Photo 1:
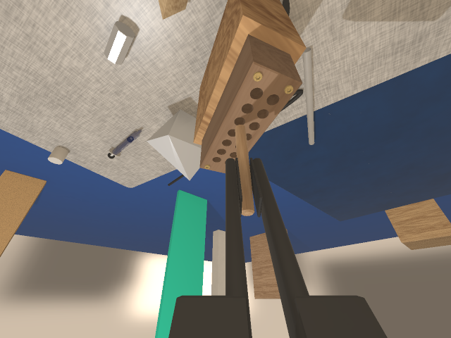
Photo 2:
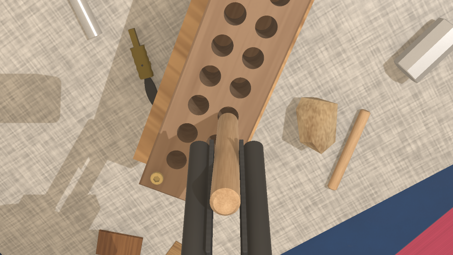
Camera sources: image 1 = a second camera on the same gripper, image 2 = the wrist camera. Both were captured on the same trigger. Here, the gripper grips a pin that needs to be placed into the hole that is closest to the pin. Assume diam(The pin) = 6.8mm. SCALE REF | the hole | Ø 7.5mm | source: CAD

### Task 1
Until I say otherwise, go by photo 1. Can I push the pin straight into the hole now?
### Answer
Yes. It's lined up and straight, so push it straight in.
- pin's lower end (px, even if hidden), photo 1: (240, 127)
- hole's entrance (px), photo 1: (239, 121)
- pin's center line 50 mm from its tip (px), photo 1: (246, 197)
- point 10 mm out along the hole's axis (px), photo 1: (240, 132)
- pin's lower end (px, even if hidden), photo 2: (227, 121)
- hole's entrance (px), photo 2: (228, 116)
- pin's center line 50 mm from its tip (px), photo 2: (225, 186)
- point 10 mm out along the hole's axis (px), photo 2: (227, 125)
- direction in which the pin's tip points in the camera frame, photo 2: [0.01, -0.32, 0.95]
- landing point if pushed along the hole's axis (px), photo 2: (228, 116)
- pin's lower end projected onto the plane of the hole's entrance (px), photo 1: (239, 121)
